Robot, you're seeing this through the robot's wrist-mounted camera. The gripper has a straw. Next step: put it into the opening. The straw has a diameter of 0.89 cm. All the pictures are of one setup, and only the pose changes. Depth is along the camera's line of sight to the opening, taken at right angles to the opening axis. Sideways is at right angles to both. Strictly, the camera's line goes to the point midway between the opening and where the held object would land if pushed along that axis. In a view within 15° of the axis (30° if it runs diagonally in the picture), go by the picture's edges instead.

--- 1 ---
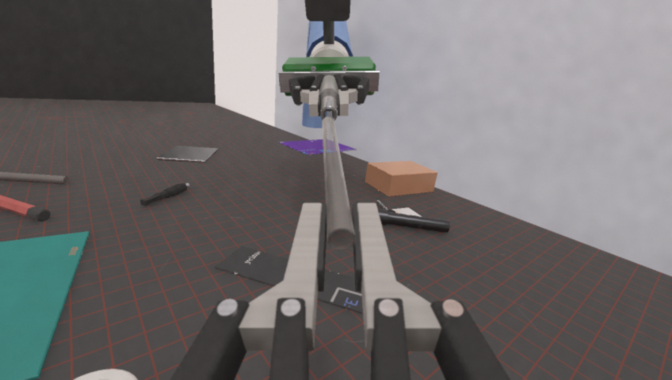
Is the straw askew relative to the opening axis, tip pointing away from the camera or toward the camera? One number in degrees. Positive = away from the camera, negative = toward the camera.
4
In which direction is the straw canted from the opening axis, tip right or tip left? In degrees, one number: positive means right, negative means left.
-2
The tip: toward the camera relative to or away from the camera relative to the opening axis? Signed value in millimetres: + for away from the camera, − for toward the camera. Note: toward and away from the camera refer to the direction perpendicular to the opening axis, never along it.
-1
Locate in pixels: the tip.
(328, 122)
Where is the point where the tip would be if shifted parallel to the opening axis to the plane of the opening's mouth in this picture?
(328, 112)

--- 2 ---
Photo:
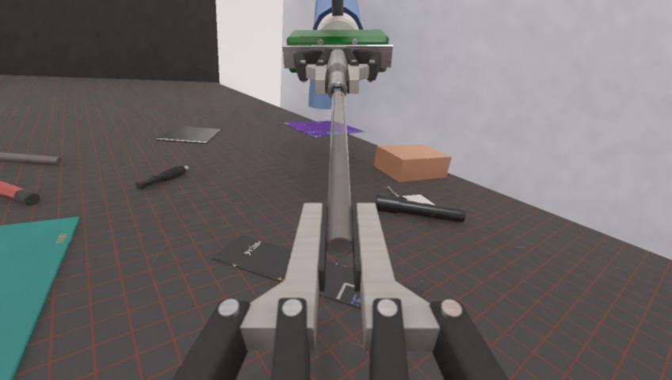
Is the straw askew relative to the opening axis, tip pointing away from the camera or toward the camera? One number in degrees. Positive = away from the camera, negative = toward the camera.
-1
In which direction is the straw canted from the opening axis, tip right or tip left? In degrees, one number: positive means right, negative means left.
0
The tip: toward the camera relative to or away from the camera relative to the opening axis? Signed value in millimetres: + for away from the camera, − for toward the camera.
1
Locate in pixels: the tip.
(338, 97)
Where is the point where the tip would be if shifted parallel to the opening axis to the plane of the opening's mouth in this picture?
(338, 93)

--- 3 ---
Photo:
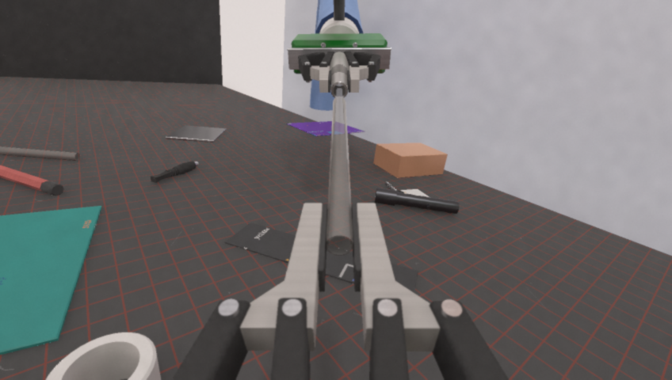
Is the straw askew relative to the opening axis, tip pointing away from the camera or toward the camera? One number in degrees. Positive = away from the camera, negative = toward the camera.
0
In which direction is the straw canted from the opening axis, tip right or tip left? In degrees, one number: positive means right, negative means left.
0
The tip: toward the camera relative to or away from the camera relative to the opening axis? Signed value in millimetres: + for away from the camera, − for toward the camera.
0
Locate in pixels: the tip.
(339, 102)
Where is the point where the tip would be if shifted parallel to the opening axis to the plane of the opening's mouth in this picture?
(339, 90)

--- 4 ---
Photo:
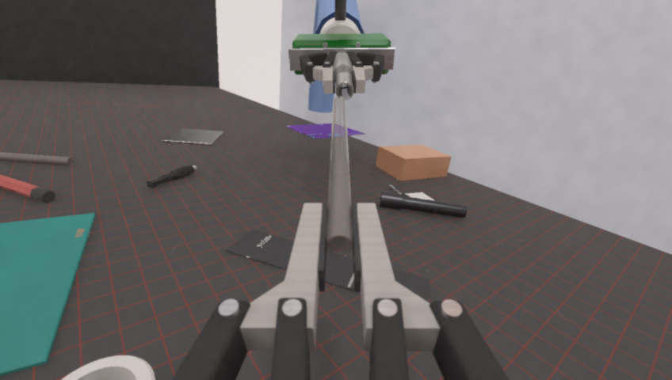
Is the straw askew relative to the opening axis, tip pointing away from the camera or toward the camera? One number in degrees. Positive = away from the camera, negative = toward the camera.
0
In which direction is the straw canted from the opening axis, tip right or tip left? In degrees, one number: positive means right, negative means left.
1
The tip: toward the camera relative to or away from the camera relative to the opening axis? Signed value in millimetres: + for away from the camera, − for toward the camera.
2
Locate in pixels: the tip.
(339, 102)
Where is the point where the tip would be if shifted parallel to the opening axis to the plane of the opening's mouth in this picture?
(339, 94)

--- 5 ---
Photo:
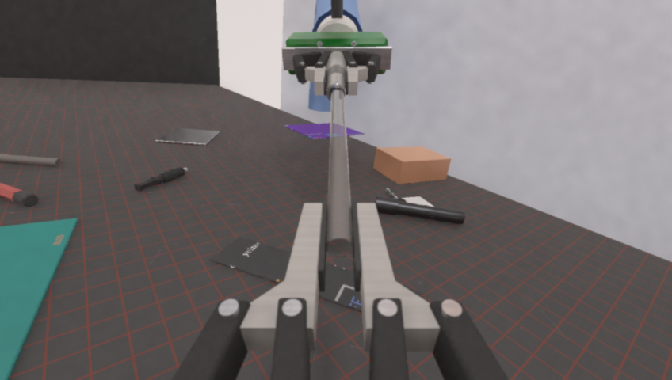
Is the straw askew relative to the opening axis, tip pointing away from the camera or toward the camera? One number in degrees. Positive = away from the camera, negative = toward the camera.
-2
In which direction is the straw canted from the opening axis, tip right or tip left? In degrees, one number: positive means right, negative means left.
-1
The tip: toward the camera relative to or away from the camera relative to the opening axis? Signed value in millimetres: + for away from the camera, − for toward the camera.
0
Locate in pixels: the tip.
(337, 96)
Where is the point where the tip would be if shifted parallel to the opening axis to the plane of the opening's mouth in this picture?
(337, 92)

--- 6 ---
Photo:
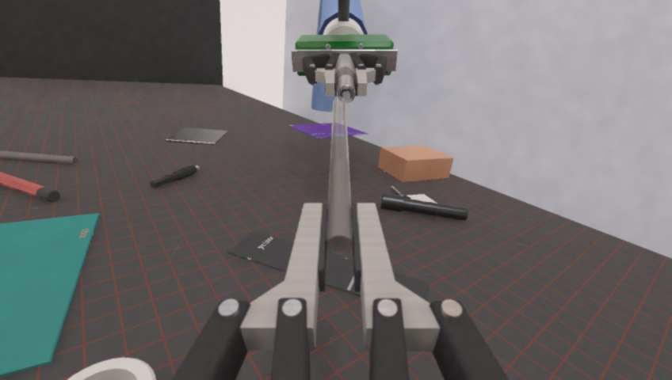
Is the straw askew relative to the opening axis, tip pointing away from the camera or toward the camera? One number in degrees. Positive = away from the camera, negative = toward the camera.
0
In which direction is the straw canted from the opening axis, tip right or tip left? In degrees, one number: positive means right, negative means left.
0
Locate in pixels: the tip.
(339, 102)
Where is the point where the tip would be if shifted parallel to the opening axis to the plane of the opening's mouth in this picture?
(339, 94)

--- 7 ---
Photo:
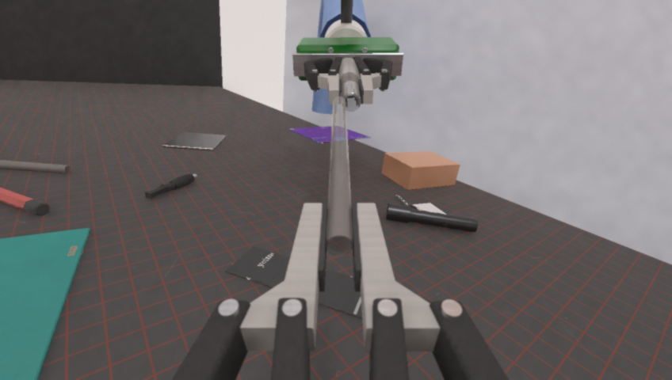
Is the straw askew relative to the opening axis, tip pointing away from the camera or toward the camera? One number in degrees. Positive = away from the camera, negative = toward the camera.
0
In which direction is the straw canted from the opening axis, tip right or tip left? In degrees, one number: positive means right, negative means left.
0
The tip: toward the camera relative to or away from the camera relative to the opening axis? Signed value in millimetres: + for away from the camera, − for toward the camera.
-1
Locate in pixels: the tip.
(339, 102)
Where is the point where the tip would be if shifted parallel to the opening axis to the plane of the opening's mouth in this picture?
(339, 101)

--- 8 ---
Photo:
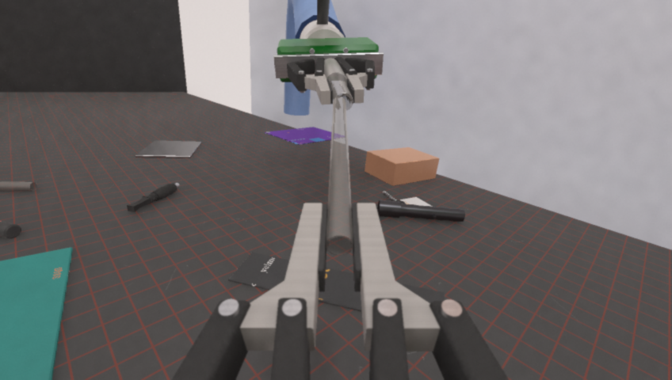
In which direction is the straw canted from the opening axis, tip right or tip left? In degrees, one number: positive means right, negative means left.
6
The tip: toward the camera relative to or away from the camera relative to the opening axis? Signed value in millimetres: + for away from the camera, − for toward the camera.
-2
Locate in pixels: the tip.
(339, 102)
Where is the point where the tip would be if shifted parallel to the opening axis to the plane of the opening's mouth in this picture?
(338, 100)
